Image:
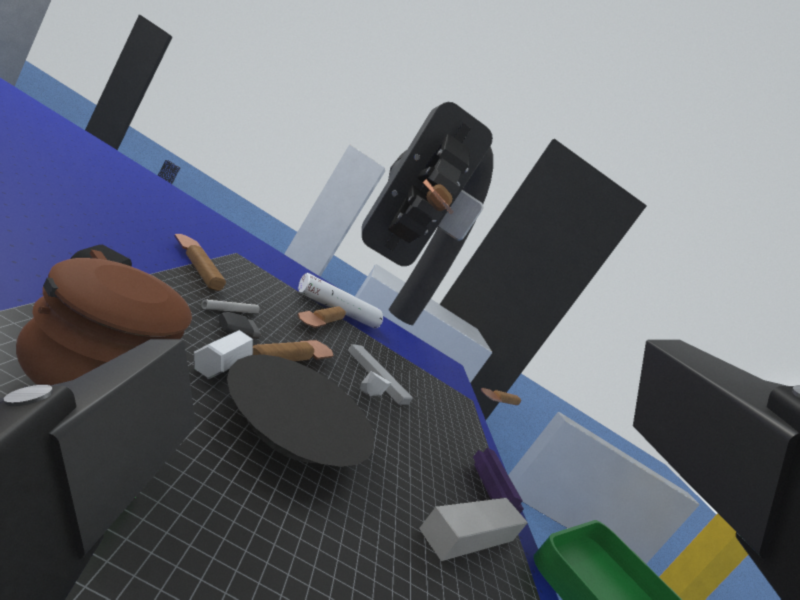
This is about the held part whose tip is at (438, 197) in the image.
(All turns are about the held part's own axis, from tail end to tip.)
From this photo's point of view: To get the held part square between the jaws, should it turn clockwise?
No
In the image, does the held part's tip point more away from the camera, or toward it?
Toward
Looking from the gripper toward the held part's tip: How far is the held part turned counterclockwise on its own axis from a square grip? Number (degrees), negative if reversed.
15.5
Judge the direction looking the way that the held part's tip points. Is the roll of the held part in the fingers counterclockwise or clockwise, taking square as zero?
Counterclockwise
